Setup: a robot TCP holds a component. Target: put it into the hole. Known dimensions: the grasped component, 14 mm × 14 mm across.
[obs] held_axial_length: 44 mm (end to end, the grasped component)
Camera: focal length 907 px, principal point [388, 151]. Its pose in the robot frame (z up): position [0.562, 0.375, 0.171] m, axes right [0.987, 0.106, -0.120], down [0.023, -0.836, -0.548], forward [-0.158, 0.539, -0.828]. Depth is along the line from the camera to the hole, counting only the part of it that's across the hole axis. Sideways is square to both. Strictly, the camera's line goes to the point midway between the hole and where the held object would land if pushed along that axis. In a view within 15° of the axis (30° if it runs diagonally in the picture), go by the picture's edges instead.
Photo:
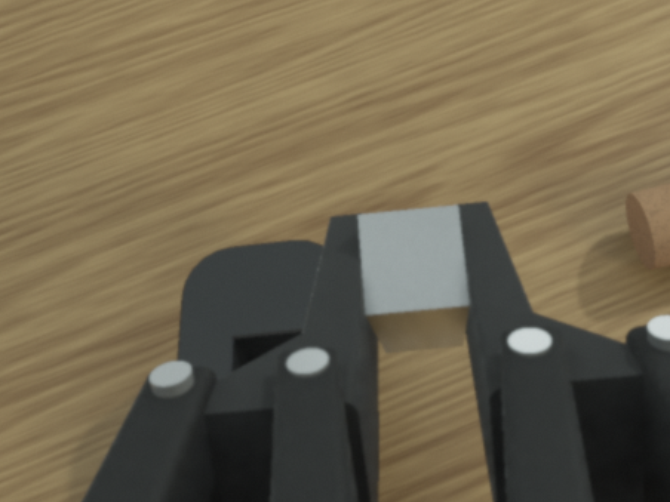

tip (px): [420, 310]
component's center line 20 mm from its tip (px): [417, 291]
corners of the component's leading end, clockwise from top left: [379, 276], [454, 269], [463, 346], [385, 353]
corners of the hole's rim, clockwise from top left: [232, 337], [307, 329], [308, 405], [229, 413]
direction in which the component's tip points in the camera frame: [0.06, 0.33, 0.94]
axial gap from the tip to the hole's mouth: 10.1 mm
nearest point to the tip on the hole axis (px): [257, 351]

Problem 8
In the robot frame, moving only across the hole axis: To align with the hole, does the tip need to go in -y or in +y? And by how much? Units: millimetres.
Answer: 9.6 mm -y

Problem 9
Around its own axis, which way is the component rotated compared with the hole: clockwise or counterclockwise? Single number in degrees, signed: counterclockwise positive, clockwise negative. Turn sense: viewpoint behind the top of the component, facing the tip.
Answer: 0

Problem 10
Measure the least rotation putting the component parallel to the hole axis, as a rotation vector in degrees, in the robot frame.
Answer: [-14, -5, 0]

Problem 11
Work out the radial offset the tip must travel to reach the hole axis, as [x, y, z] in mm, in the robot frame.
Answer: [-29.3, -9.6, 0.0]

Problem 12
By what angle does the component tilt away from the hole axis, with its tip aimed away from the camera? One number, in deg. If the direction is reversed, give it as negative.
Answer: 15

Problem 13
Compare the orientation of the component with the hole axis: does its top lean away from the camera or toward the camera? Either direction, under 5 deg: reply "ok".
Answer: toward
